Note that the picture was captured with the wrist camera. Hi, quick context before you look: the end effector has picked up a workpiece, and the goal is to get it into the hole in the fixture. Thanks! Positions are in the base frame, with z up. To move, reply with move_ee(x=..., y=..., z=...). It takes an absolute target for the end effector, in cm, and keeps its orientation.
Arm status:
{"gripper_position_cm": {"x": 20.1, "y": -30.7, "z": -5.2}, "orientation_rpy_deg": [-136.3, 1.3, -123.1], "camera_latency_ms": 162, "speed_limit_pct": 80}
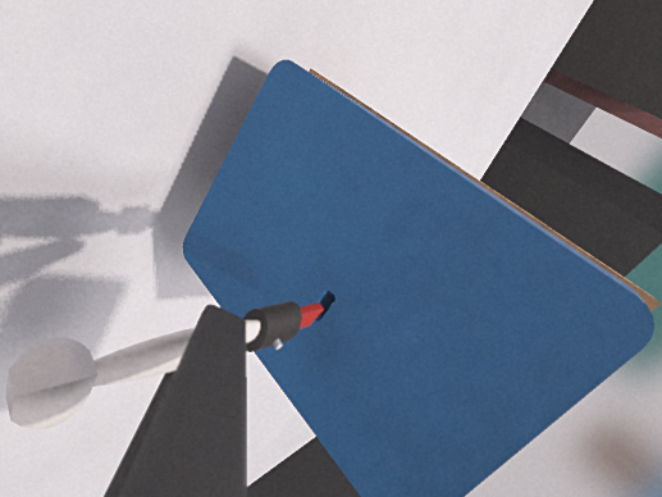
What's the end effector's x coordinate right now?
20.1 cm
